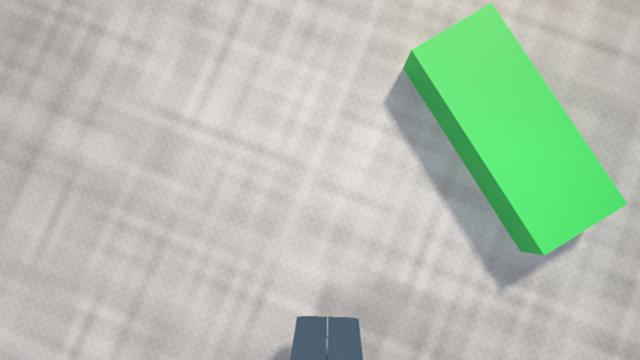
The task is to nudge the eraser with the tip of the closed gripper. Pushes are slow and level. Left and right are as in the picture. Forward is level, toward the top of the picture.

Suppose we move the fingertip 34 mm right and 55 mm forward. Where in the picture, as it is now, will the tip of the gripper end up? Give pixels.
[474, 92]

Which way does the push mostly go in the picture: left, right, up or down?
up

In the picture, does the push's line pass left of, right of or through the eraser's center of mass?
Left of it

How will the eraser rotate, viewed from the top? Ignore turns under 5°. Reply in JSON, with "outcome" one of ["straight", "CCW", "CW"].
{"outcome": "CW"}
